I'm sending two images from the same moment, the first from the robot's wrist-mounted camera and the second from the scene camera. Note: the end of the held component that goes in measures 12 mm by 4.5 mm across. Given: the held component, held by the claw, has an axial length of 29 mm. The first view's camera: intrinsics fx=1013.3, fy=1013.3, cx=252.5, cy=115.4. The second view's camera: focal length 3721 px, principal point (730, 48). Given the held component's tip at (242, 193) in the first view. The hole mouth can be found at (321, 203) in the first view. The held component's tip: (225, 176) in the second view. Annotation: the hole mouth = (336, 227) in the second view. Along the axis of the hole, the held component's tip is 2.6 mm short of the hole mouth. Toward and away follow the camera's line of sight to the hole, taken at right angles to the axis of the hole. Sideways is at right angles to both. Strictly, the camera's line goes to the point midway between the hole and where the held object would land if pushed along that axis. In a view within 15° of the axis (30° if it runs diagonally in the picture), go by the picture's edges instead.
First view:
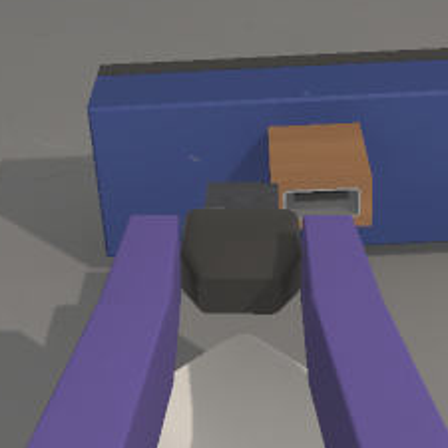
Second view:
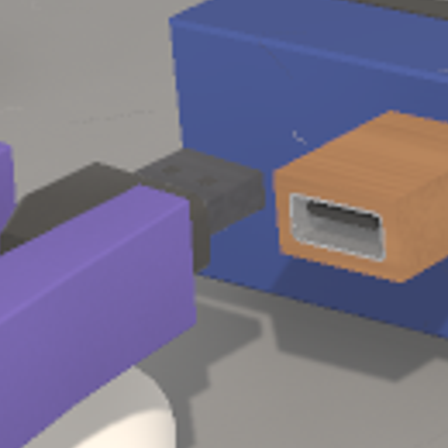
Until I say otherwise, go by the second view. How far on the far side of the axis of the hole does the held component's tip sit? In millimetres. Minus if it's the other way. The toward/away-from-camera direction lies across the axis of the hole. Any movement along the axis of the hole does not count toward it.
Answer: 9.2
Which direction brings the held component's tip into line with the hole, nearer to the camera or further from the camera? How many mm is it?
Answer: 9.2 mm nearer
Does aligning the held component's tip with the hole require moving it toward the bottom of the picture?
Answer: Yes
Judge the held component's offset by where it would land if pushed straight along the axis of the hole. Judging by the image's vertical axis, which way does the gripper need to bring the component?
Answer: Down
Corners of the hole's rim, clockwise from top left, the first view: (285, 192), (358, 189), (358, 214), (286, 218)
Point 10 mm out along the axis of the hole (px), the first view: (326, 235)
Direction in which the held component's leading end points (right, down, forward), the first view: [0.01, -0.44, 0.90]
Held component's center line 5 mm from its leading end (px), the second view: (195, 191)
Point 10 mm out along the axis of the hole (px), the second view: (278, 259)
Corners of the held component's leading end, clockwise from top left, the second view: (184, 145), (265, 170), (267, 207), (186, 182)
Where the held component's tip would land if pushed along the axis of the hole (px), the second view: (240, 168)
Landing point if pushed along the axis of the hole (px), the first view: (242, 185)
